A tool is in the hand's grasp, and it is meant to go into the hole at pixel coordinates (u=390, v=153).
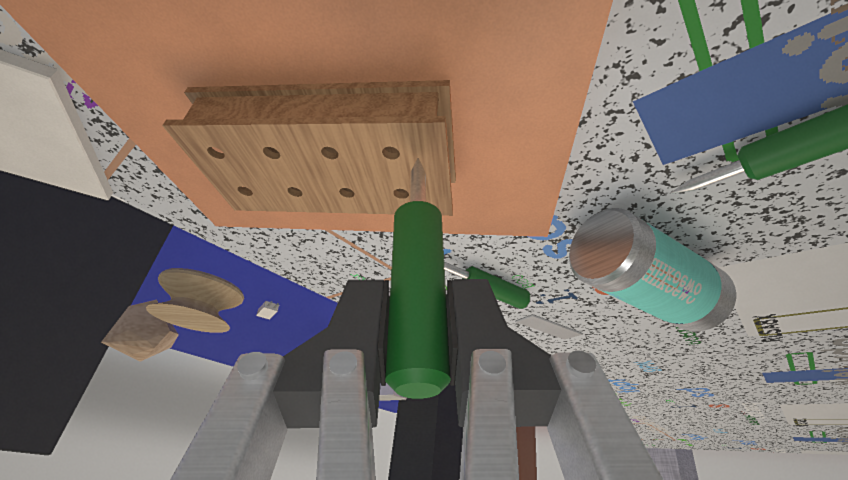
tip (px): (418, 158)
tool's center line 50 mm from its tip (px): (418, 299)
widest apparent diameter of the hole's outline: 18 px
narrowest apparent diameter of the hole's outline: 12 px
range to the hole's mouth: 12.7 cm
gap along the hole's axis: 1.3 mm
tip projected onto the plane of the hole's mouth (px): (418, 155)
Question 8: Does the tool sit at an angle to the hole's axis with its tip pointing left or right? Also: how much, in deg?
left, 5.3°
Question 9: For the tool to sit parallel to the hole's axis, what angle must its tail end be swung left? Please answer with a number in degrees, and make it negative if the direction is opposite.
5.3
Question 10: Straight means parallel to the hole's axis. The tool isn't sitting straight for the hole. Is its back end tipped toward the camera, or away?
Toward
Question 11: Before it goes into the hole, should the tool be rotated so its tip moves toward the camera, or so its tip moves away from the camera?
It should be rotated so its tip moves toward the camera.
